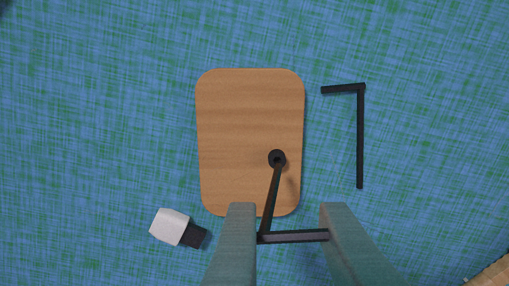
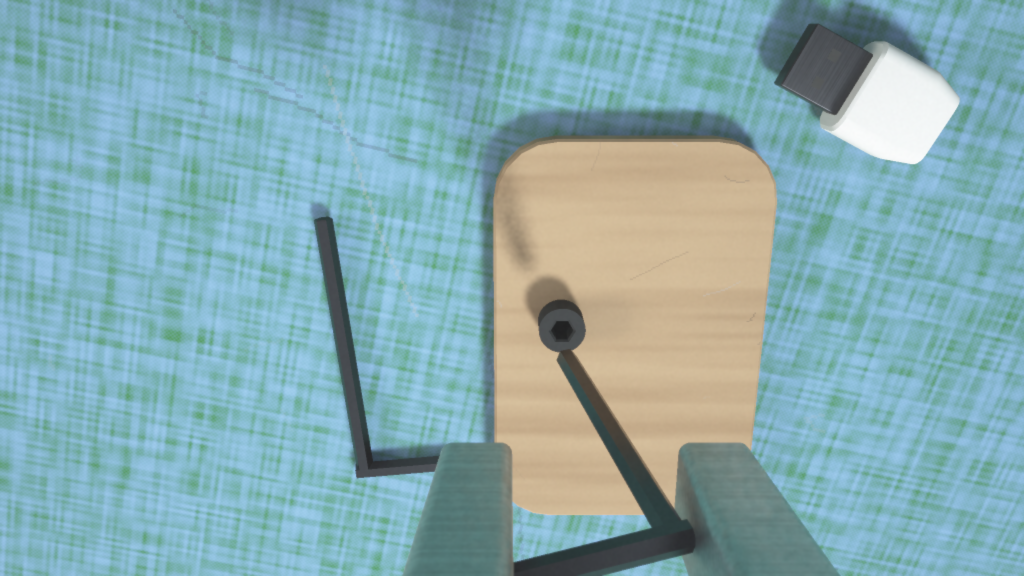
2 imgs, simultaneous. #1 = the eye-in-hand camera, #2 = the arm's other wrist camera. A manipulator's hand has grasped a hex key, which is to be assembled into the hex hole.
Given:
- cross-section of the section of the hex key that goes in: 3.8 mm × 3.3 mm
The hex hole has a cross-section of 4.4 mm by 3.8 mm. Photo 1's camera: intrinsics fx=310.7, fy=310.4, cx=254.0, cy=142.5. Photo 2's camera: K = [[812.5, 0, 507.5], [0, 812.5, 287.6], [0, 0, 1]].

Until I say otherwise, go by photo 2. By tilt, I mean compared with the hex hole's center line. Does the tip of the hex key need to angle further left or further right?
Further right

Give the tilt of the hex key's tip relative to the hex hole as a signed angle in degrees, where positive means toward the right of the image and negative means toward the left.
-9°

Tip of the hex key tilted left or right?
Left

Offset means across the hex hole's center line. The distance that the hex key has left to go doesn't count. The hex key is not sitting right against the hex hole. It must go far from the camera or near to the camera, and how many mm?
Near to the camera, by 1.3 mm.

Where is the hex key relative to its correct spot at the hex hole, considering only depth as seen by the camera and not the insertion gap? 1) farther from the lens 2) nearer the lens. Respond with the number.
1

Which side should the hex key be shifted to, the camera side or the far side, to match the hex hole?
The camera side, 1.3 mm.

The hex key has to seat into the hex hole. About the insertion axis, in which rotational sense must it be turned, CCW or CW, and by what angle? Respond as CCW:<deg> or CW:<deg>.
CW:10

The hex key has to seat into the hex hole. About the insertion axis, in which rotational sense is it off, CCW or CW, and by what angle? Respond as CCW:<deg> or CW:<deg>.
CCW:10
